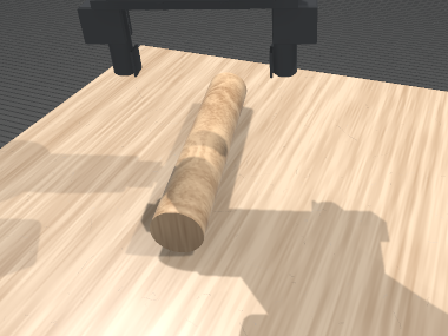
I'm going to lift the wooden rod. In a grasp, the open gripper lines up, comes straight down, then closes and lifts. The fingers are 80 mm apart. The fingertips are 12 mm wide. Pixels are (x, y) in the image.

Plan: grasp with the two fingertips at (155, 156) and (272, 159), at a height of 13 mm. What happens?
It's held firmly, and lifts cleanly.
